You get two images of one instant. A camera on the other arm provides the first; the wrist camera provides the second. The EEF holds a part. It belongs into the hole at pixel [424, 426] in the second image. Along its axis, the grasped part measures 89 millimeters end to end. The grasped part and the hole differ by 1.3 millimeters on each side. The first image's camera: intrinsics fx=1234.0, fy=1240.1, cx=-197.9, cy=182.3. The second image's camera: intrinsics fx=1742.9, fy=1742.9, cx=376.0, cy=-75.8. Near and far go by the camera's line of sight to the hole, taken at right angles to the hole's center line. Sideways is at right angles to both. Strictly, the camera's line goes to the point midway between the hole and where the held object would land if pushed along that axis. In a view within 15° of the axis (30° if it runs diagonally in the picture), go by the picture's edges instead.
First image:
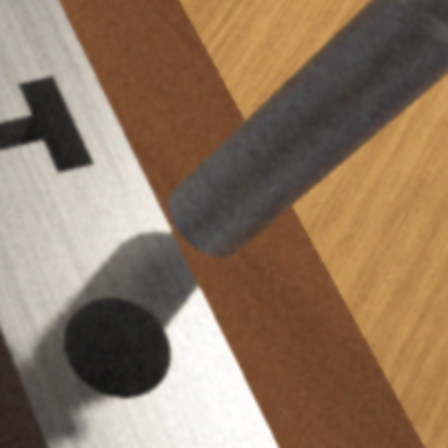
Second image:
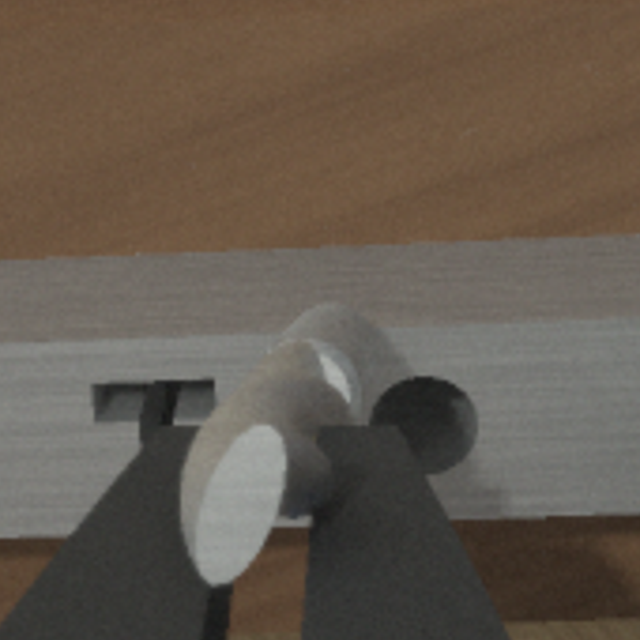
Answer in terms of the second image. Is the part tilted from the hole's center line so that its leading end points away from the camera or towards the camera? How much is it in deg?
away, 21°

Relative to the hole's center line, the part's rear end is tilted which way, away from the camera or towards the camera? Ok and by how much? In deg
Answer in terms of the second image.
towards, 21°

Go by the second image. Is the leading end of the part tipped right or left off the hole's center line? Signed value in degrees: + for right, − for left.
+2

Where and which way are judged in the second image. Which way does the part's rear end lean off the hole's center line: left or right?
left

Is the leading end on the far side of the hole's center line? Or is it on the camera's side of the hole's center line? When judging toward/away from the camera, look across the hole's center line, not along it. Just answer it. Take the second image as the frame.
camera's side

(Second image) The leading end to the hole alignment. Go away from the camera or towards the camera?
away
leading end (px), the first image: (200, 224)
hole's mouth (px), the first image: (117, 347)
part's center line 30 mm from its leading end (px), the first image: (375, 66)
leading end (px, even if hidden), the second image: (332, 349)
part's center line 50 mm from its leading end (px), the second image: (293, 414)
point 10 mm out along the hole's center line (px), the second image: (426, 471)
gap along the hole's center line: 6.1 mm
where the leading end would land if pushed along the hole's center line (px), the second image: (333, 324)
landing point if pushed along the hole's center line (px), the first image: (185, 248)
